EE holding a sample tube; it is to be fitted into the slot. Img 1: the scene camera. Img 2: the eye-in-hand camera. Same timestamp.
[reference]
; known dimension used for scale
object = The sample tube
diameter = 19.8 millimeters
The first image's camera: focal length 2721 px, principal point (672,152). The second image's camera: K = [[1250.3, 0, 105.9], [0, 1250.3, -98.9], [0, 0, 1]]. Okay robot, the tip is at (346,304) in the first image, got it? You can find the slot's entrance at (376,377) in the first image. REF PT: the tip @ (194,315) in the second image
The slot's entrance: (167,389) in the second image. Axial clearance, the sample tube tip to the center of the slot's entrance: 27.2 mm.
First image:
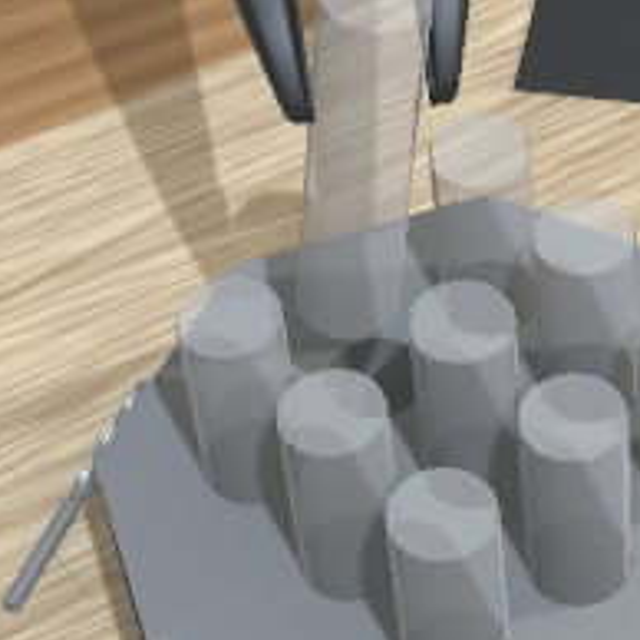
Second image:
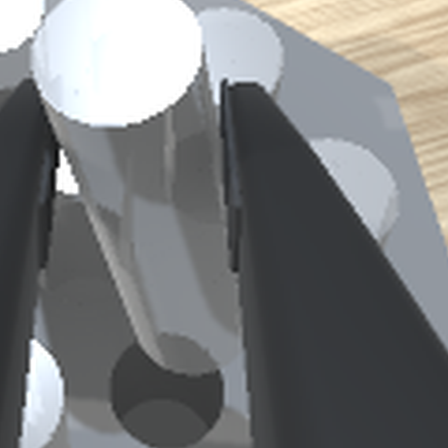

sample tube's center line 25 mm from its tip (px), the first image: (355,215)
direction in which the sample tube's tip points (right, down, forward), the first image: [-0.15, 0.70, 0.70]
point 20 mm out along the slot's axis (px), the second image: (169,348)
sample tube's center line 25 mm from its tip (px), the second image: (175,251)
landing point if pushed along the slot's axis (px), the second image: (188,373)
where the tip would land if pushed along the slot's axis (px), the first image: (358,391)

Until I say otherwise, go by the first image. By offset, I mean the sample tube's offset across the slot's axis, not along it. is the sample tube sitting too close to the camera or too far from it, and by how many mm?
too close to the camera, 3.0 mm

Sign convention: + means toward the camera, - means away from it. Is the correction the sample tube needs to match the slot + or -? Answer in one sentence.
The correction is -.

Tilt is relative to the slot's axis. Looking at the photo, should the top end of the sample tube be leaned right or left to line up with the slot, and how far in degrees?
Left, 8.7°

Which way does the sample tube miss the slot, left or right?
left

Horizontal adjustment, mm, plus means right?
3.8 mm
